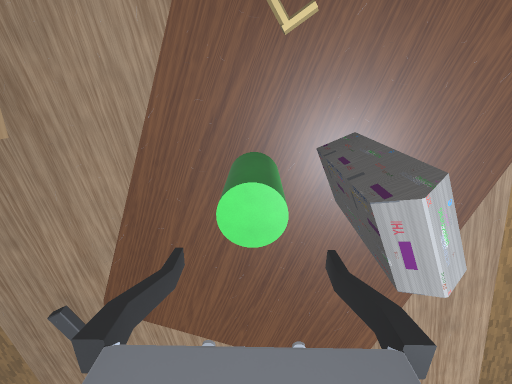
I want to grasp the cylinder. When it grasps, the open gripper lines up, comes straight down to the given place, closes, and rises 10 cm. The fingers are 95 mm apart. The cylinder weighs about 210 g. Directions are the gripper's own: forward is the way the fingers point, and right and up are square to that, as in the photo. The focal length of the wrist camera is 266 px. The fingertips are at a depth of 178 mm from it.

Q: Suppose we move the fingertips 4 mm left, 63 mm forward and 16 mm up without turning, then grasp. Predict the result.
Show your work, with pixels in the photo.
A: Open fingertips: [196, 198] and [305, 200]
Their height above the table: 66 mm
Way in: clear.
The fingers overlap it by 34 mm from their tips.
Width at the pads: 53 mm
Once gripped, the pads press on it head-on.
Weight: about 210 g
Center of mass: [253, 192], 2 mm horizontally from the middle of where it's gripped
The pads can hold that.
Answer: It's held firmly, and lifts cleanly.

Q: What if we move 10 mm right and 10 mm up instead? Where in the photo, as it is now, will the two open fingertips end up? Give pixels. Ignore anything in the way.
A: [197, 243] and [343, 245]

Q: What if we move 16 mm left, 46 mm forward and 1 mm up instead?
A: [179, 223] and [294, 225]

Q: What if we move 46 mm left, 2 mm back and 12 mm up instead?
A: [109, 241] and [257, 244]

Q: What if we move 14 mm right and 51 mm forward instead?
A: [215, 221] and [328, 223]

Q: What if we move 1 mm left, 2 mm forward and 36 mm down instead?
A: [187, 297] and [319, 299]

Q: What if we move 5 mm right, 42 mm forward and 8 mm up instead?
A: [202, 218] and [320, 219]

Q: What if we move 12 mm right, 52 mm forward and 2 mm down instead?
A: [214, 222] and [326, 224]
